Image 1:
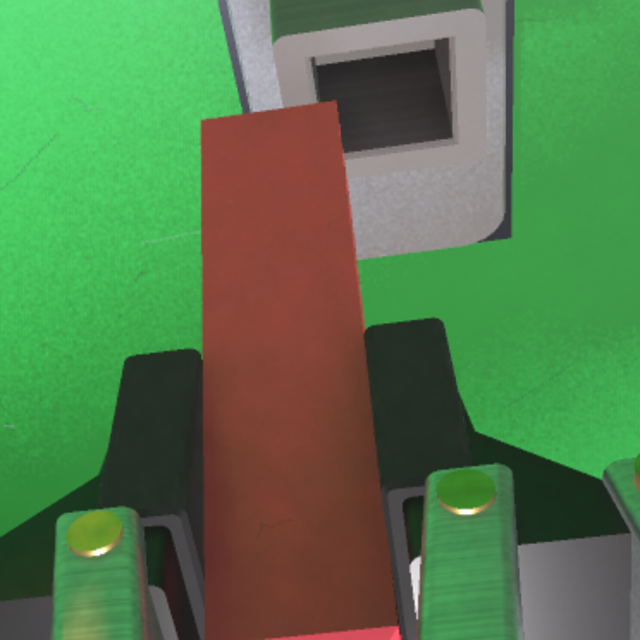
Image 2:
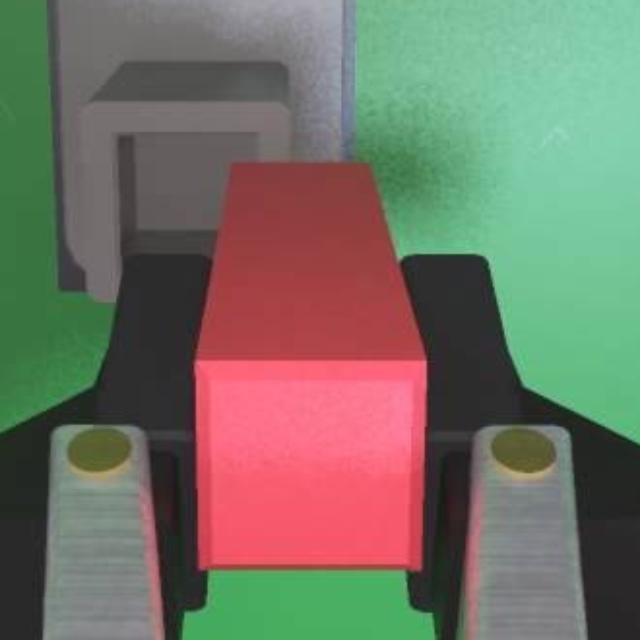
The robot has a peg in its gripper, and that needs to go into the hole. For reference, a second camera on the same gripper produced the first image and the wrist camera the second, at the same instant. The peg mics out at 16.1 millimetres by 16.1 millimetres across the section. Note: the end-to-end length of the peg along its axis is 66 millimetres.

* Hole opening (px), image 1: [384, 102]
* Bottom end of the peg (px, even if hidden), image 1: [277, 152]
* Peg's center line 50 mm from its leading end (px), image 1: [302, 516]
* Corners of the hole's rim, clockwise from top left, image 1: [310, 60], [449, 40], [453, 141], [326, 159]
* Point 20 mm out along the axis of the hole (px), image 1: [403, 218]
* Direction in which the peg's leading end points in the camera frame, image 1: [-0.04, -0.77, 0.64]
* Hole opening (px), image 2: [186, 204]
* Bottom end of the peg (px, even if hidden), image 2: [300, 226]
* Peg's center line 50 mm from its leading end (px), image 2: [307, 386]
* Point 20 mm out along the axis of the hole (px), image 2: [173, 249]
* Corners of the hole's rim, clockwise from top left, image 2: [116, 136], [254, 137], [255, 269], [120, 269]
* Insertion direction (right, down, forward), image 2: [0.00, -0.24, 0.97]
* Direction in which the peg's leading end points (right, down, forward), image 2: [0.00, -0.24, 0.97]
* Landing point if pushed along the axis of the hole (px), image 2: [299, 211]
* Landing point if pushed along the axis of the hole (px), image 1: [274, 112]
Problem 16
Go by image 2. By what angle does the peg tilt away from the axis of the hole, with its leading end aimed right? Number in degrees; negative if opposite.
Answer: 0
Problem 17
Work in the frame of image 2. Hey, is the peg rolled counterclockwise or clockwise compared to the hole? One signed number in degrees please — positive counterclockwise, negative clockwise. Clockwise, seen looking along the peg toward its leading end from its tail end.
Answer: 0
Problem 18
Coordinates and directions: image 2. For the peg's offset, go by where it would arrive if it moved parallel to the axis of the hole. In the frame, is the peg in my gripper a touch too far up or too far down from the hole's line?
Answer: down
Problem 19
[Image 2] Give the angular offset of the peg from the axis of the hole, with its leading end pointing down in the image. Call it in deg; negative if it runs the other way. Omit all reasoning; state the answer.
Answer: 0
